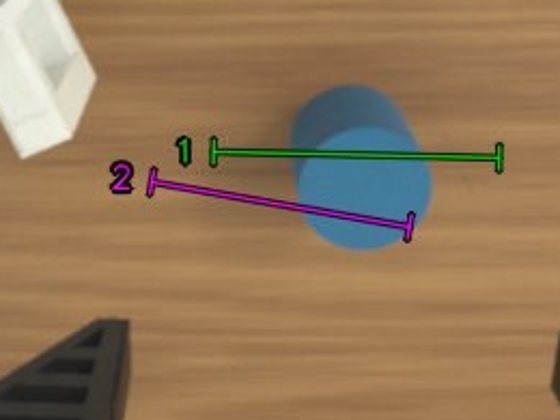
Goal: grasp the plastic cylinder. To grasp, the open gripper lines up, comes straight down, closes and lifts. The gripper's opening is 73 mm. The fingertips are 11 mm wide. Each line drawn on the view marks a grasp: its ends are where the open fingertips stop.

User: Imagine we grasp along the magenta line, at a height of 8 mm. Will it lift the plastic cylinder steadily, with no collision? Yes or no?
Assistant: No
